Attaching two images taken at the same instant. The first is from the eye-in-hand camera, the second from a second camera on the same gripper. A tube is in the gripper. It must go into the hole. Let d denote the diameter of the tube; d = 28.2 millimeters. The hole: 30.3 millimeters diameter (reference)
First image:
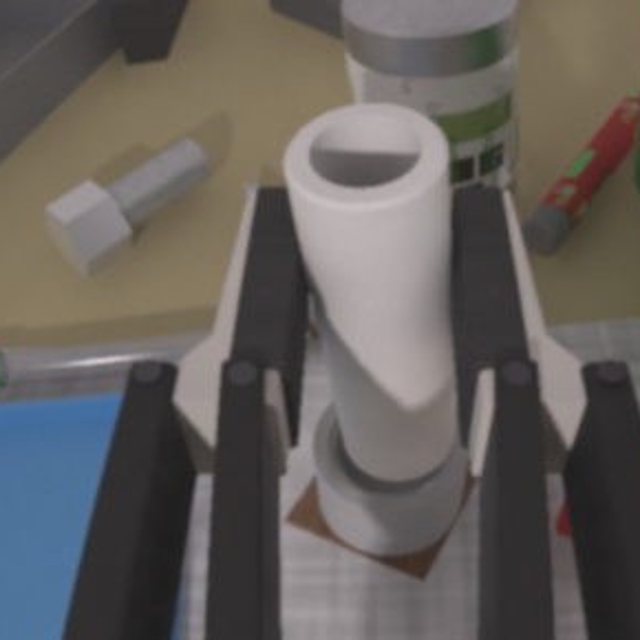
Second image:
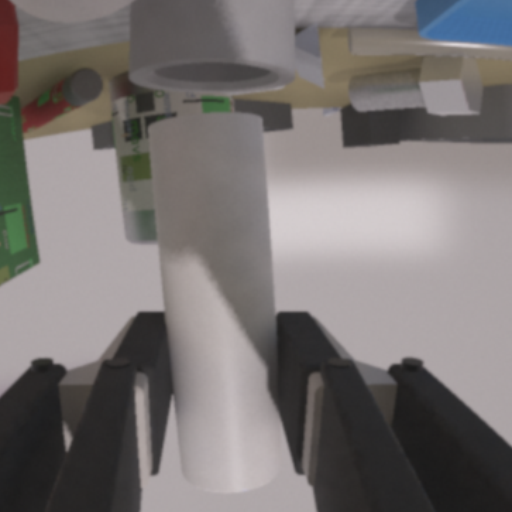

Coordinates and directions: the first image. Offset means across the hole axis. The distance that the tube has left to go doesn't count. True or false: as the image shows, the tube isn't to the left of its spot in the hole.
True
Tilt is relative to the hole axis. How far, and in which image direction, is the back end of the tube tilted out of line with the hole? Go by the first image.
4° to the left
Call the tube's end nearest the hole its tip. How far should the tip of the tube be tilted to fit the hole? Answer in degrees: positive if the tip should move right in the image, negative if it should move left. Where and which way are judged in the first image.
-4°
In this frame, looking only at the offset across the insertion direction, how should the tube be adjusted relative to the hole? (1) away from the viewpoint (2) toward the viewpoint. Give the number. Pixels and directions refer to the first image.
1
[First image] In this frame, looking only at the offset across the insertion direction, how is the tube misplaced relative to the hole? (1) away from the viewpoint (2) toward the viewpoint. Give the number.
2
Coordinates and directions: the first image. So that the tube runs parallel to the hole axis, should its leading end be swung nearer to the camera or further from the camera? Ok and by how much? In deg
2° nearer
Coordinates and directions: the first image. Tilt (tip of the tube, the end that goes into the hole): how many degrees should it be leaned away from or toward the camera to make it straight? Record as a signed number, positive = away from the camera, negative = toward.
-2°
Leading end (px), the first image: [398, 431]
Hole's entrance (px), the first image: [391, 442]
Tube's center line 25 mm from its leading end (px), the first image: [392, 376]
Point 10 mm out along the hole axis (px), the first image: [391, 422]
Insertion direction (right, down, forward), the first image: [0.00, 0.73, 0.68]
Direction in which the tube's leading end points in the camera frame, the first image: [0.08, 0.70, 0.71]
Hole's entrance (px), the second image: [212, 78]
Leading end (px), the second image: [205, 123]
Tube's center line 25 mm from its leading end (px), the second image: [213, 222]
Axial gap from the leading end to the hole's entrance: 12.8 mm
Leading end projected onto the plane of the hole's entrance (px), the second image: [205, 74]
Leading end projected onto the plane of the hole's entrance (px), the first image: [398, 457]
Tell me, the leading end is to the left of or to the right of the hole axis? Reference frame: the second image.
Left
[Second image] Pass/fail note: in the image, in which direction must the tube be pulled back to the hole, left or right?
Right
